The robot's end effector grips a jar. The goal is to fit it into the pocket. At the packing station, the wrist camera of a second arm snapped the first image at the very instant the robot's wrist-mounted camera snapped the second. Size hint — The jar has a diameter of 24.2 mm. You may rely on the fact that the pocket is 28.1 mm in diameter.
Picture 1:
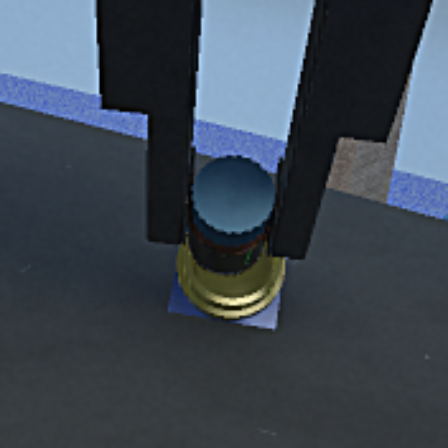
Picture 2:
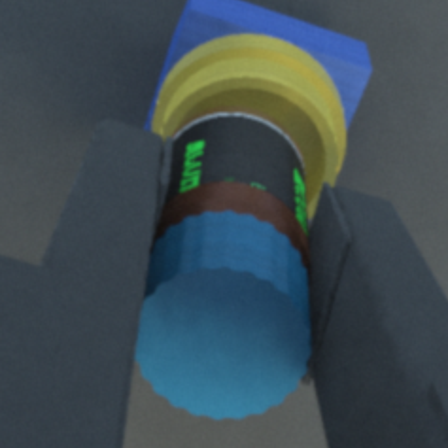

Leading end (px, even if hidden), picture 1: (225, 242)
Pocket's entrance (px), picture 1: (232, 256)
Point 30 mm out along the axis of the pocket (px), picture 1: (239, 226)
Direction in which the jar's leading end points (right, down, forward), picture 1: [0.03, 0.35, 0.94]
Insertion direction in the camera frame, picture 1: [0.03, 0.35, 0.94]
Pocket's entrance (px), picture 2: (247, 159)
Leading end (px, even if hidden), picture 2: (233, 164)
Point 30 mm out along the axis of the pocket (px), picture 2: (242, 266)
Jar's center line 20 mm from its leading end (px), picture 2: (228, 235)
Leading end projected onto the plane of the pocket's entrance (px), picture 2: (234, 143)
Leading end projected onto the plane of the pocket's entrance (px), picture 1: (224, 248)
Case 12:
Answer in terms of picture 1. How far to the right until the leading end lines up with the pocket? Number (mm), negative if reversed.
+3.2
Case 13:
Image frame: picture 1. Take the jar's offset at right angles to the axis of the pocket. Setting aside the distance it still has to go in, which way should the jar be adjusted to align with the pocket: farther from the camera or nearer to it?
Nearer
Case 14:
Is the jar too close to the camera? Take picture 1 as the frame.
No.
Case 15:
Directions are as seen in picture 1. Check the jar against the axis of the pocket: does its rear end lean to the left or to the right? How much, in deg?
0°
